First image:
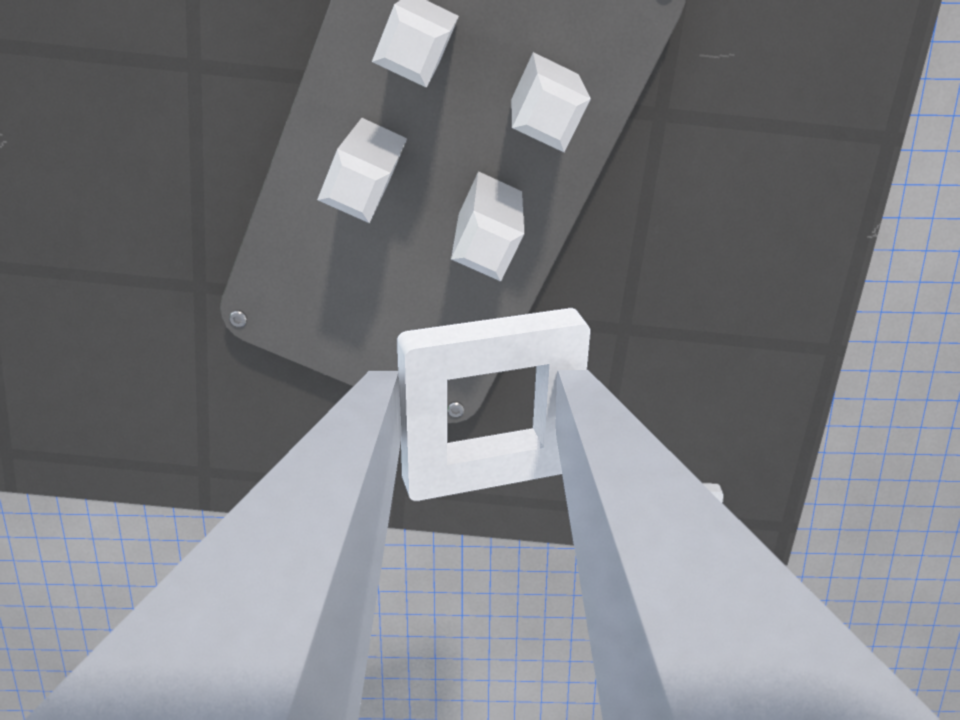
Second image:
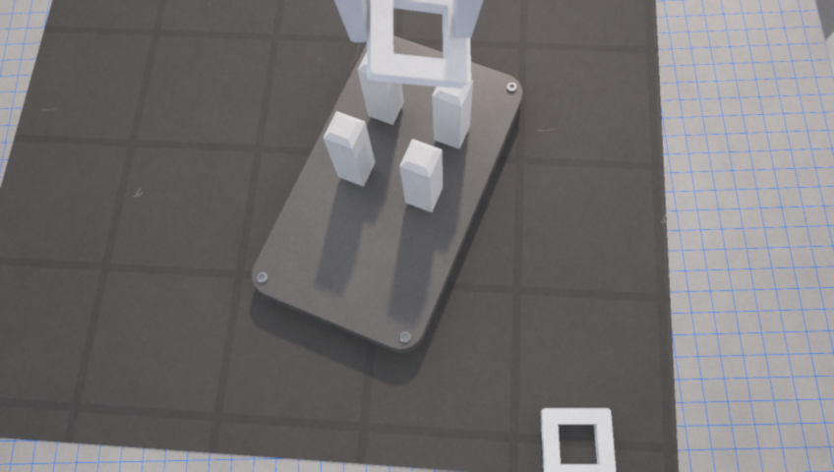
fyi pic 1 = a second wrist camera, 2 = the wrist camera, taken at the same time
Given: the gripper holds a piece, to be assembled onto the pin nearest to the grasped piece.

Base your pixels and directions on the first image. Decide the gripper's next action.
Tilt the piece's rear end 18.6° left and 8.7° closer to the camera, pivoting on its leading end. Roll it 24.8° clockwise, as seen from its rear end. Shift the piece 1.2 mm left. Then push it straight on.
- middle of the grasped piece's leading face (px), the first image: (487, 396)
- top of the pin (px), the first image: (487, 249)
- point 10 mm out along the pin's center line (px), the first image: (486, 265)
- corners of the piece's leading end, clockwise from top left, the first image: (396, 331), (577, 306), (565, 451), (401, 481)
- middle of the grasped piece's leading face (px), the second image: (415, 37)
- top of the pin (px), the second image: (420, 155)
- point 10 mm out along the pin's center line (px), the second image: (419, 142)
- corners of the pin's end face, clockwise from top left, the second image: (415, 143), (434, 150), (426, 168), (407, 160)
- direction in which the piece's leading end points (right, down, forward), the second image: [-0.28, 0.15, 0.95]
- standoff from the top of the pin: 66.0 mm
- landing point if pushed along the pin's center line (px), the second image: (424, 154)
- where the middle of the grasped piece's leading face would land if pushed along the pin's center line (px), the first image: (493, 248)
